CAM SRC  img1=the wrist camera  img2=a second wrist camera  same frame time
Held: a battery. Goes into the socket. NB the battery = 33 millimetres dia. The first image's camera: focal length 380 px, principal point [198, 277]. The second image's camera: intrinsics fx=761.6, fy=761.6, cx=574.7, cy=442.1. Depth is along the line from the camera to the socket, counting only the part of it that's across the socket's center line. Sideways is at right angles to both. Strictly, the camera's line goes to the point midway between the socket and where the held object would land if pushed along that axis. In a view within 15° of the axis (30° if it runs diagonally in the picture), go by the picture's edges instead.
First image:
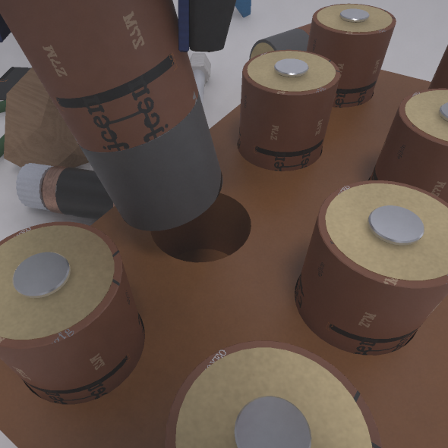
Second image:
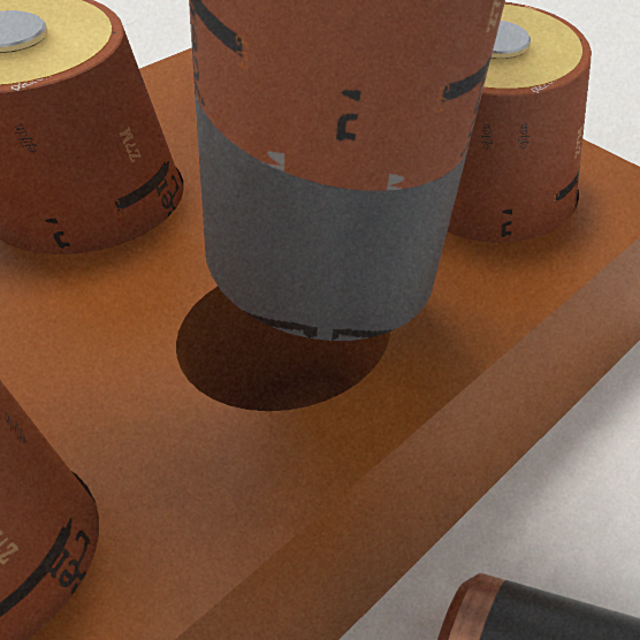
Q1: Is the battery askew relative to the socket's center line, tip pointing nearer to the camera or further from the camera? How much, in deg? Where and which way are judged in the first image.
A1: nearer, 2 degrees
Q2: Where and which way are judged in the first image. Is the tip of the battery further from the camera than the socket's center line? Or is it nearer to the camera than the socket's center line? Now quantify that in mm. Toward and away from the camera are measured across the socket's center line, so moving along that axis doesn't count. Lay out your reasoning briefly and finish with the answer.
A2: The first image: tip at [170, 192], socket at [200, 223]
The second image: tip at [325, 259], socket at [286, 331]
Let g be the gap along the axis, d the offset away from the first image's camera, and s the offset to the right in the first image
s ≈ -8.8 mm
In the first image it looks 10.0 mm out along the axis: 0.71 g + 0.7 d + 0.03 s = 10.0
In the second image it looks 9.2 mm out along the axis: 0.72 g - 0.65 d + 0.23 s = 9.2
Solving: g = 15.0 mm, d = -0.6 mm
Final answer: nearer, 0.6 mm
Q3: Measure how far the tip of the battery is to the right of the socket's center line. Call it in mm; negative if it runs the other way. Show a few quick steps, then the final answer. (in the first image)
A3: Tip at [170, 192], socket at [200, 223]
Gap along the axis ≈ 15.0 mm
Pushed straight in, it lands at [174, 226]
Its miss has a component of 26.2 px to the left
Scale that way ≈ 2.98 px/mm
Offset = 26.2 / 2.98 = 8.8 mm
Final answer: -8.8
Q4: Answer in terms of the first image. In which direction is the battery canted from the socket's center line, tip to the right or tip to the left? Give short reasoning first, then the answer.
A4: Tip at [170, 192]
30 mm back along its center line: [129, 98]
If it were straight, that would be at [158, 94]
The difference has a component of 29.3 px to the left
At about 4.13 px/mm, that's 29.3 / 4.13 = 7.1 mm
Its top leans asin(7.1 / 30) = 14° that way, so its tip points to the right
Final answer: right
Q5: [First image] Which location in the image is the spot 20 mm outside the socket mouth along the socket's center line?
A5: [198, 175]
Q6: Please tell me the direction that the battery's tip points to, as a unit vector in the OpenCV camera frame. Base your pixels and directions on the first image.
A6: [0.27, 0.59, 0.76]
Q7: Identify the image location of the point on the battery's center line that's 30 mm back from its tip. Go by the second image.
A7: [343, 77]
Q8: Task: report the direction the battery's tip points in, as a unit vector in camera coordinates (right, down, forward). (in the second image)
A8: [-0.32, 0.56, 0.77]
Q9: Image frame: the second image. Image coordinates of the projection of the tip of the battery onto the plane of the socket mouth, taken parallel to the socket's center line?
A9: [340, 330]
